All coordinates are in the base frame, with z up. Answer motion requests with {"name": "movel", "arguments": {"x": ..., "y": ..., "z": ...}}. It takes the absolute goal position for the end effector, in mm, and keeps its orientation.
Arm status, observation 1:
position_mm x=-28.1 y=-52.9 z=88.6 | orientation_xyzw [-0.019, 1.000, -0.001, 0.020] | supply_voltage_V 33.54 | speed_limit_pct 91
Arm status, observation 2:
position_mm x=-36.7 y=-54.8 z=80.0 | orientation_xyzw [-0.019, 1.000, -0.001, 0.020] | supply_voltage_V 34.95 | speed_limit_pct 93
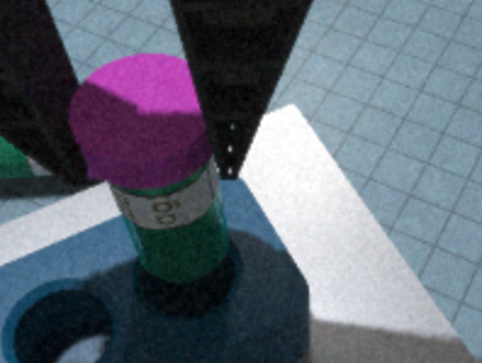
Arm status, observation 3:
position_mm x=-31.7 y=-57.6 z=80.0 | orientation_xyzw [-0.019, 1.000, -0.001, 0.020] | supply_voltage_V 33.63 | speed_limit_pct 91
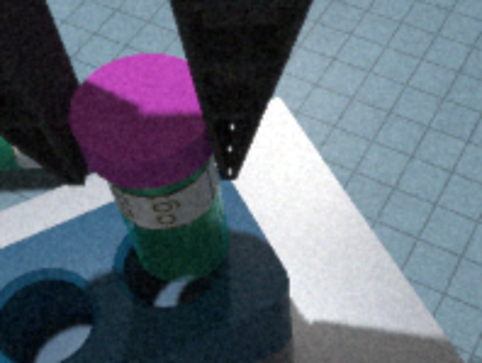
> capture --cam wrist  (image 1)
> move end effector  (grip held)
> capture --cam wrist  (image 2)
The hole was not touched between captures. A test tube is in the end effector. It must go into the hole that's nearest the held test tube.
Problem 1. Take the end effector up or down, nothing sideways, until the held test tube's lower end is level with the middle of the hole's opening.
{"name": "movel", "arguments": {"x": -31.7, "y": -57.6, "z": 77.3}}
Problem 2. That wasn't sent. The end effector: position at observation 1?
x=-28.1 y=-52.9 z=88.6
